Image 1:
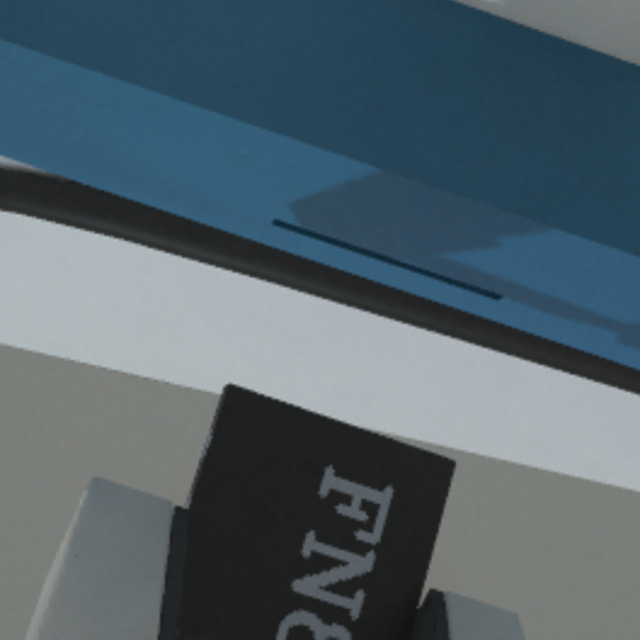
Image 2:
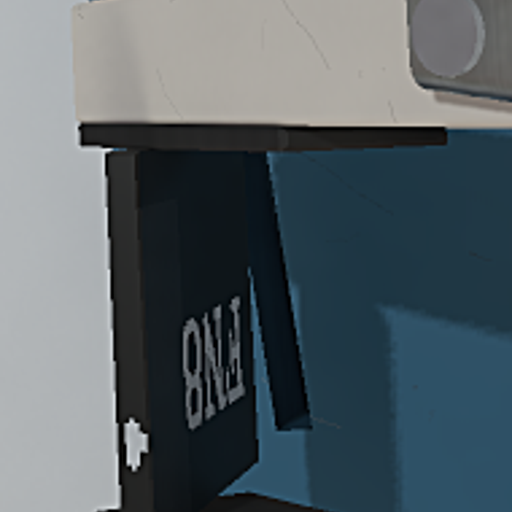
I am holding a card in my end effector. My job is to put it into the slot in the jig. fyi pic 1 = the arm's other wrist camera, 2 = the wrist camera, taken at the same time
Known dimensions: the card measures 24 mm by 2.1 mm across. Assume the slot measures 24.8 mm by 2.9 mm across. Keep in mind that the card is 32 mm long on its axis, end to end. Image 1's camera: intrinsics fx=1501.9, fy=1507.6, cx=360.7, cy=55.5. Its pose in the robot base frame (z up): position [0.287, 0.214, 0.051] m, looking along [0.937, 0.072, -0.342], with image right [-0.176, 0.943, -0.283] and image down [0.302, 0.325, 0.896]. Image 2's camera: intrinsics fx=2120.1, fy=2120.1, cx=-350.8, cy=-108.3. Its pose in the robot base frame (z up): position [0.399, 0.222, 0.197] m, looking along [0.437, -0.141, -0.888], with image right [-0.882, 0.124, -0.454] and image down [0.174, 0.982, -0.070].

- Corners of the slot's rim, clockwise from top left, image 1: (274, 218), (505, 296), (498, 300), (270, 224)
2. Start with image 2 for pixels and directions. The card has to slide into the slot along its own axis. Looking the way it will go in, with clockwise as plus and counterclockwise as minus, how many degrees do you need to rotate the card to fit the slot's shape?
-6°
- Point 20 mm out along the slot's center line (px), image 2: (216, 301)
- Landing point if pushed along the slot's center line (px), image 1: (389, 258)
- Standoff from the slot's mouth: 16.9 mm
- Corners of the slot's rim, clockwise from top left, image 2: (227, 128), (262, 124), (312, 429), (276, 431)
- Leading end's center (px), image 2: (237, 296)
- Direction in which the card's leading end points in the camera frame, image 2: [0.45, 0.07, 0.89]
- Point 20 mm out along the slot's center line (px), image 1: (330, 454)
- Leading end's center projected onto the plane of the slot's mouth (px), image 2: (279, 276)
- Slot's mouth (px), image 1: (387, 260)
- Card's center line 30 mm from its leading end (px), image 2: (137, 344)
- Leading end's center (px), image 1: (341, 422)
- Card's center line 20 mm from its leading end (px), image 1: (279, 634)
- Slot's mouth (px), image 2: (269, 276)
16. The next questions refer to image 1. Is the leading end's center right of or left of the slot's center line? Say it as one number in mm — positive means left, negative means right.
-0.1
